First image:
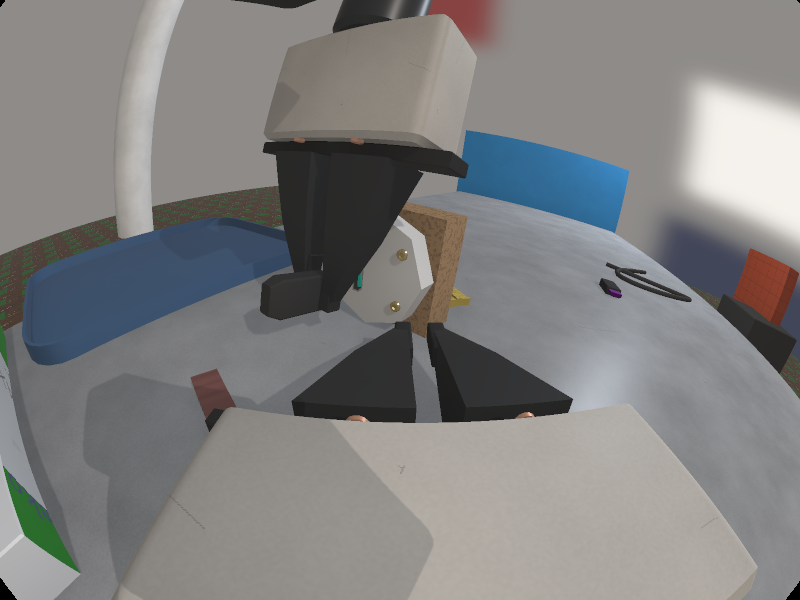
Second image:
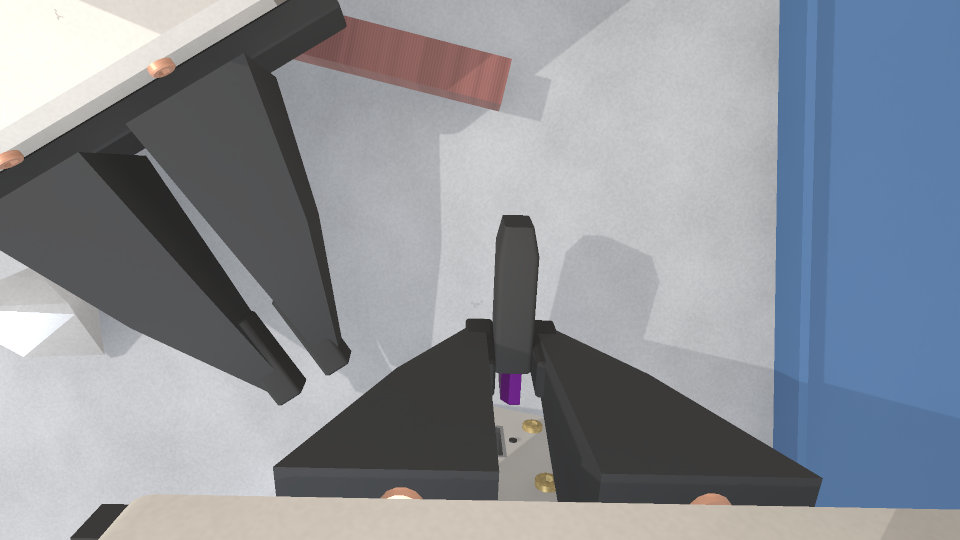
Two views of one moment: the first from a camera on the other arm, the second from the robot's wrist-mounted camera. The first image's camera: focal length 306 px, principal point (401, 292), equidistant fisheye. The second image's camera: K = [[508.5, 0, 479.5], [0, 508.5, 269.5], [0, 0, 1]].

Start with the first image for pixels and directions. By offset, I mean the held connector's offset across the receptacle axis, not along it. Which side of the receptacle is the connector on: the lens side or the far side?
the far side

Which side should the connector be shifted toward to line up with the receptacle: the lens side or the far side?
the lens side

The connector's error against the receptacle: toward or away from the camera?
Away

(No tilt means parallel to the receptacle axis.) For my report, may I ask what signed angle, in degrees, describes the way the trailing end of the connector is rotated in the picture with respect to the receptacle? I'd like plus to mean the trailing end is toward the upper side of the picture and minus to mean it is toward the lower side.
+7.7°

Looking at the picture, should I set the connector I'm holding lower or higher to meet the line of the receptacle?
higher

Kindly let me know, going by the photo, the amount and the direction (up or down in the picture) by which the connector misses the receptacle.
Down, 0.7 mm

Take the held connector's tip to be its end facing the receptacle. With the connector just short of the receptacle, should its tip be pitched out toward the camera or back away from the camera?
Out toward the camera

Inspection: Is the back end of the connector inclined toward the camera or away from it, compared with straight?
The back end is inclined 5.9° toward the camera.

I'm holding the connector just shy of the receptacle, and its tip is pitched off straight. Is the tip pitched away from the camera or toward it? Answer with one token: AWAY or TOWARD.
AWAY
